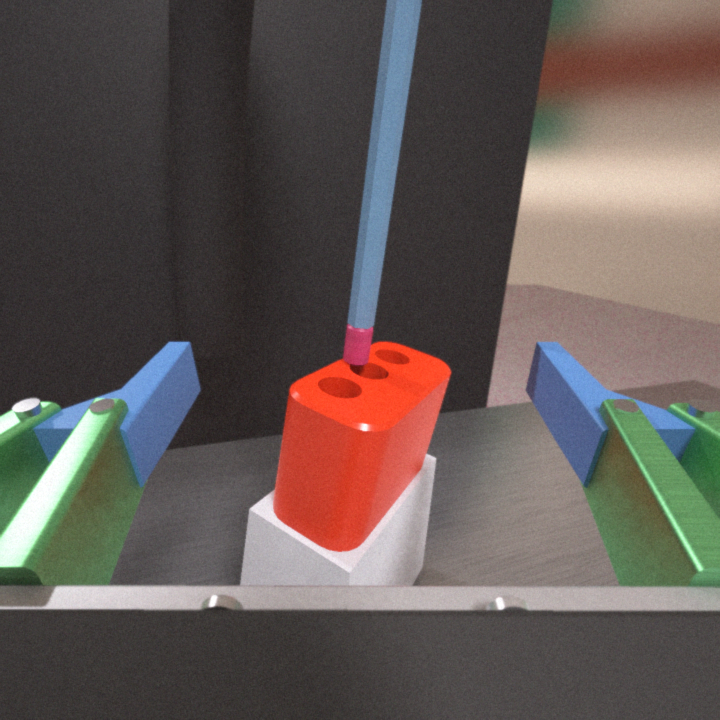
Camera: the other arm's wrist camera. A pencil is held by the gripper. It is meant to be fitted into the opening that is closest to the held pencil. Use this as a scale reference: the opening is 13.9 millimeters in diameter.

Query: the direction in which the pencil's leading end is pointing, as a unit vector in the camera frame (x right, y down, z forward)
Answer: [-0.13, 0.91, 0.40]
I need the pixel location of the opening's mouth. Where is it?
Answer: [369, 370]
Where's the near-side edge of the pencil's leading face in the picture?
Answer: [354, 366]
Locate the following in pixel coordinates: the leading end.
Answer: [355, 362]
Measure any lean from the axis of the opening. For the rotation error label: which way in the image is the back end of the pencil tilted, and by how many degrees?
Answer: Left, 3.7°
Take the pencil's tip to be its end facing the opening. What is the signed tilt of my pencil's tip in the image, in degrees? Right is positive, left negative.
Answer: 3.7°
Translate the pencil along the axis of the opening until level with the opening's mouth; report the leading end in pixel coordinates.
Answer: [355, 363]
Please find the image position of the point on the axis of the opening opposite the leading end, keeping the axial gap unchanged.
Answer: [369, 369]
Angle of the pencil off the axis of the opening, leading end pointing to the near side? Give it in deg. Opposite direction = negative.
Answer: -1.4
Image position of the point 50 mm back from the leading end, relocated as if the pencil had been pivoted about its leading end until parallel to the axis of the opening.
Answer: [386, 215]
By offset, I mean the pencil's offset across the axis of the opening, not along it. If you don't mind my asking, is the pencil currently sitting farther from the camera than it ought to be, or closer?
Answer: farther
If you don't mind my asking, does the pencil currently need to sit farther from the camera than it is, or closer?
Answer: closer
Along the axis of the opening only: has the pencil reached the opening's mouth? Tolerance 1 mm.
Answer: Yes
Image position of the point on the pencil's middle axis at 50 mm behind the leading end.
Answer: [375, 213]
